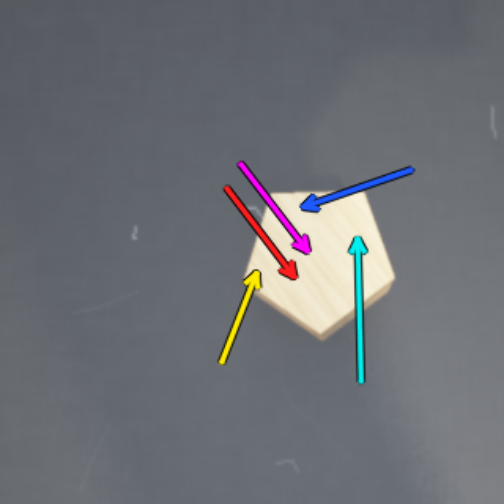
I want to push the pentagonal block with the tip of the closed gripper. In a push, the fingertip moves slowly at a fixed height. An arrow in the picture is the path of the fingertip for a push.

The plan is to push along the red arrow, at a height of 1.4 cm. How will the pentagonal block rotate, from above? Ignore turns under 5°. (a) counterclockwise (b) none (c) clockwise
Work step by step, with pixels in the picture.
The push goes from (226, 188) to (294, 276).
In the picture, it goes mostly down.
The center of mass is at (320, 264).
The push's line passes left of the center of mass.
Pushing down, left of the center of mass, turns it counterclockwise.
Answer: a
